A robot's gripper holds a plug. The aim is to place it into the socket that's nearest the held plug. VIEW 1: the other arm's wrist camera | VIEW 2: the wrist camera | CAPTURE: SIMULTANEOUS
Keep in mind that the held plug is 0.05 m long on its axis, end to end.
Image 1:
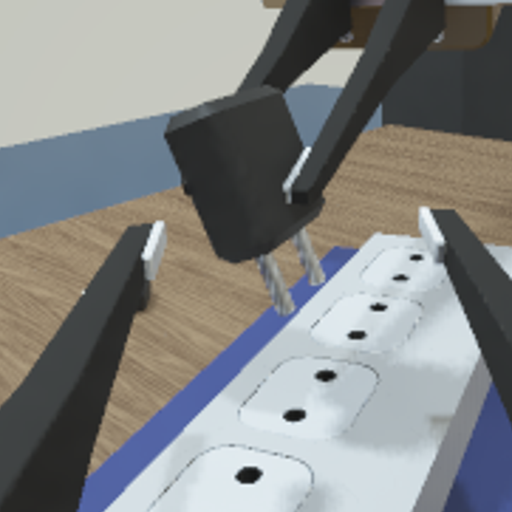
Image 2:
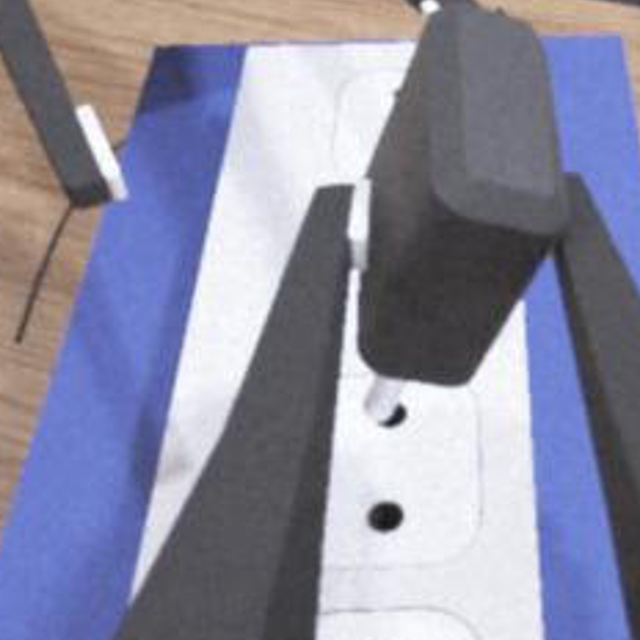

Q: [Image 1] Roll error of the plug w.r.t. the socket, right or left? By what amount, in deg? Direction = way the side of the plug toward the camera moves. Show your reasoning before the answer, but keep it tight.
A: Across its bottom, its midline runs from (296, 299) to (311, 295)
Matched to the socket, that would run from (296, 299) to (310, 295)
So it's rolled about 2° right
Answer: Right, 2 degrees

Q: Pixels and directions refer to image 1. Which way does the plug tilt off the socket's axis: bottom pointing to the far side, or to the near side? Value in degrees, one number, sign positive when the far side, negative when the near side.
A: -11

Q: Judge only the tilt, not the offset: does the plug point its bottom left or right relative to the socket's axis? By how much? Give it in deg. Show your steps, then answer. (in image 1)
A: Bottom at (303, 297)
30 mm back along its center line: (255, 181)
If it were straight, that would be at (296, 176)
The difference has a component of 41.6 px left
At about 4.38 px/mm, that's 41.6 / 4.38 = 9.5 mm
Its back end leans asin(9.5 / 30) = 18° that way, so its bottom points right
Answer: Right, 18 degrees
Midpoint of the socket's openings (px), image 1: (311, 394)
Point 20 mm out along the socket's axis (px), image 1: (306, 323)
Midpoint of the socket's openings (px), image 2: (388, 463)
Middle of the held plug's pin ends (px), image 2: (376, 352)
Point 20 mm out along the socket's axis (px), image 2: (377, 384)
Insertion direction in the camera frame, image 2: [0.00, 0.72, 0.70]
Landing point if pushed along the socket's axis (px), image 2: (390, 463)
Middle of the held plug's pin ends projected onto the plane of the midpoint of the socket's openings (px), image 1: (309, 394)
